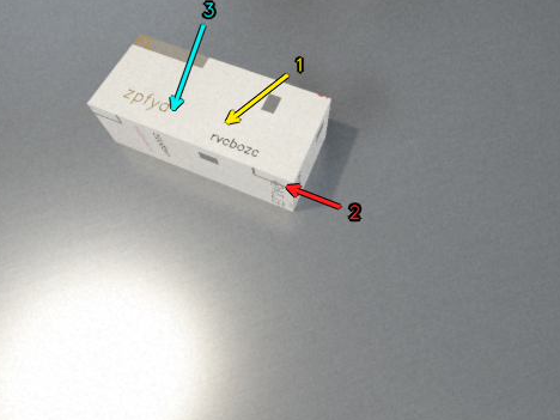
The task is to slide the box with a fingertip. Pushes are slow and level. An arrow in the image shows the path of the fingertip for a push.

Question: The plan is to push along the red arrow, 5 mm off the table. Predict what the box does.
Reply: It slides along with almost no turn.
